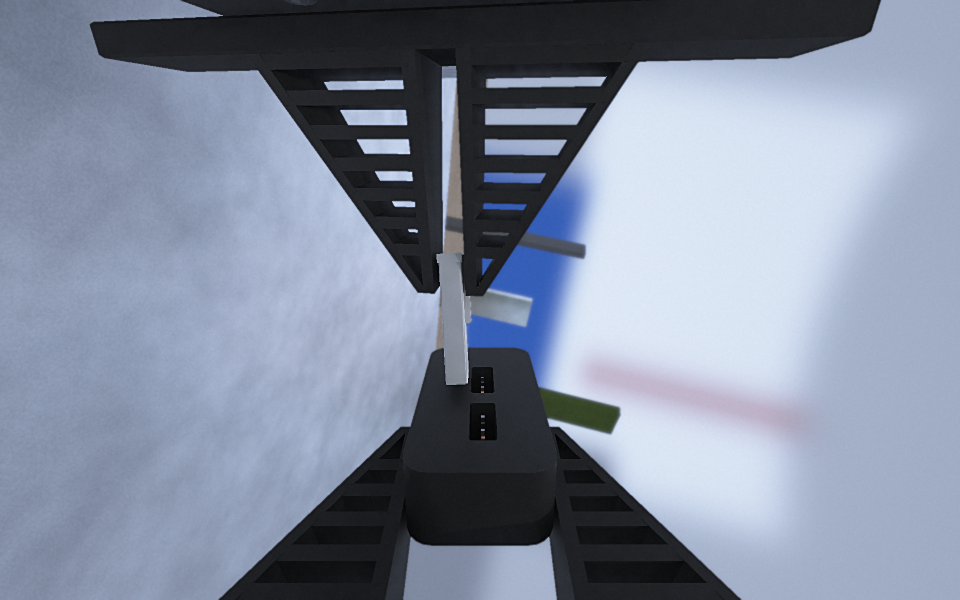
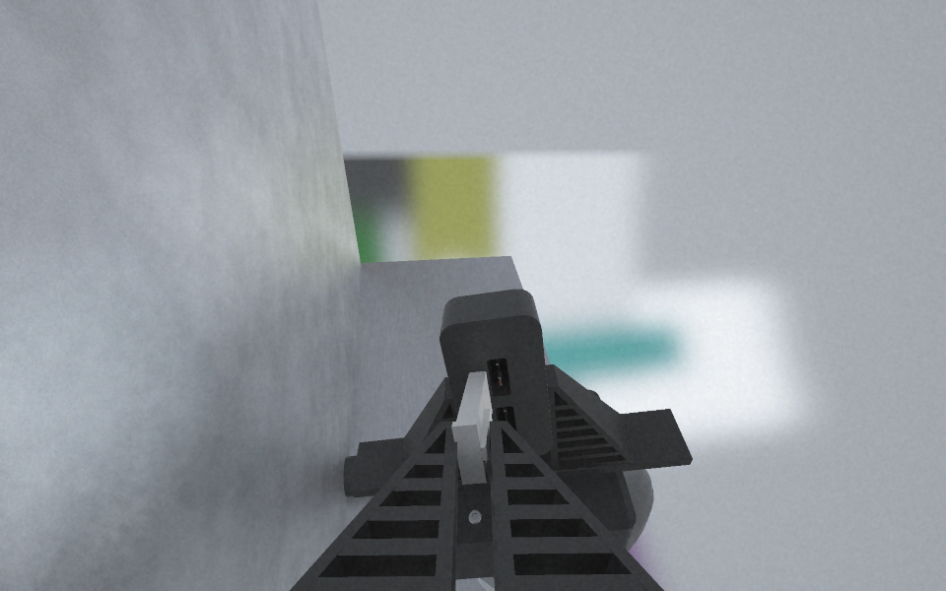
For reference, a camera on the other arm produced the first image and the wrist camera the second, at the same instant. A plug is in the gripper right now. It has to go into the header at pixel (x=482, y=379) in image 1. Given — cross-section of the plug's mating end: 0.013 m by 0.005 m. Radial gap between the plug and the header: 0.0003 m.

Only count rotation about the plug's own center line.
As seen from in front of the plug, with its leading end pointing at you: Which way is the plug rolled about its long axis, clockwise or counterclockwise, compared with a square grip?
clockwise
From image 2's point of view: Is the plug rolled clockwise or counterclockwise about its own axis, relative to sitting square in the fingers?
counterclockwise
